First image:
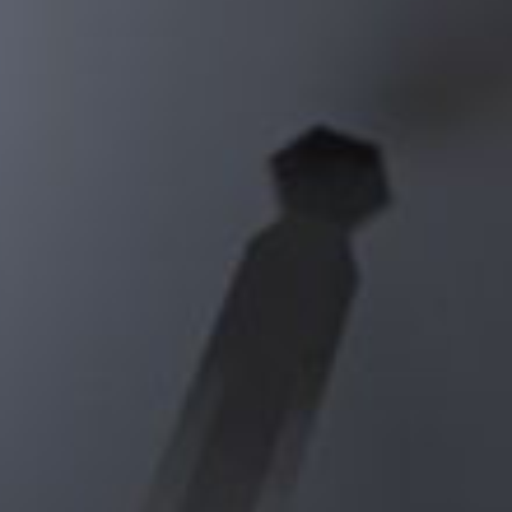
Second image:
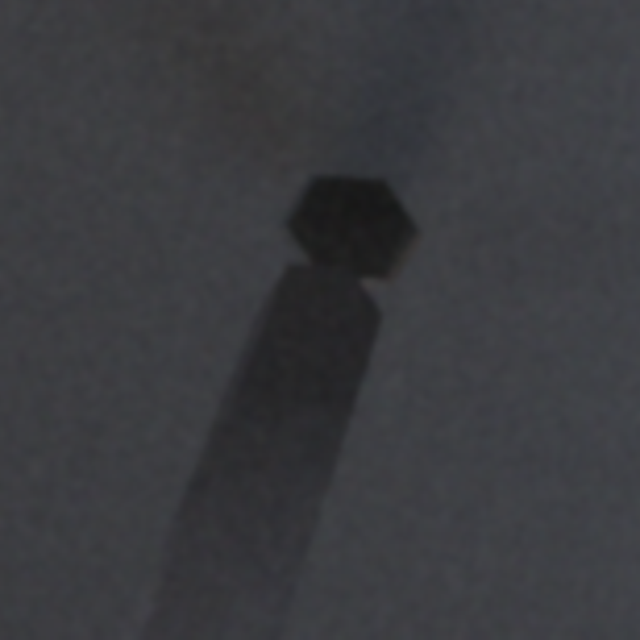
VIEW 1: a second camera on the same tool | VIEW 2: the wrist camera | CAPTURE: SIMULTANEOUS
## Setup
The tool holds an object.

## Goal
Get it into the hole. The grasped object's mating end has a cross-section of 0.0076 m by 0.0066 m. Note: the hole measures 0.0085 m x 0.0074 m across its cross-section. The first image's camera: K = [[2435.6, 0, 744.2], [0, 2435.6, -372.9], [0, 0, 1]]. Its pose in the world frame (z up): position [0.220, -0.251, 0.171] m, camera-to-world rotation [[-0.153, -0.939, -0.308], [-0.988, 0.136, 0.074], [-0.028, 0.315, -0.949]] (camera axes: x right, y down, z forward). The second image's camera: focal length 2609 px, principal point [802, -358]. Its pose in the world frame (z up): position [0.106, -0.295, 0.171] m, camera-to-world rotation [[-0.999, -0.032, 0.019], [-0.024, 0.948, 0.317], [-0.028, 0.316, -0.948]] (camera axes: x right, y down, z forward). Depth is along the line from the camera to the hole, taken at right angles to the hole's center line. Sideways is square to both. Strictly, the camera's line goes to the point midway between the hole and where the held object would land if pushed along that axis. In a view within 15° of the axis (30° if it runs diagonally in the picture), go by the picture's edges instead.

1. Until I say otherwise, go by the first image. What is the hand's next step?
It's lined up and straight, so slide it straight in.
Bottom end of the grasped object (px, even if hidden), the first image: [305, 255]
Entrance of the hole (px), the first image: [330, 183]
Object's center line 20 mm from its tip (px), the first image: [235, 452]
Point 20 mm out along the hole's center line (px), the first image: [267, 358]
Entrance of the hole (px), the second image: [350, 232]
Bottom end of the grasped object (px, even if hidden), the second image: [322, 308]
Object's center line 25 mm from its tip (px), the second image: [224, 579]
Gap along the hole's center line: 8.9 mm
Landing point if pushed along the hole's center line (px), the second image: [350, 231]
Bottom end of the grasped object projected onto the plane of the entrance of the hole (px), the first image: [331, 183]
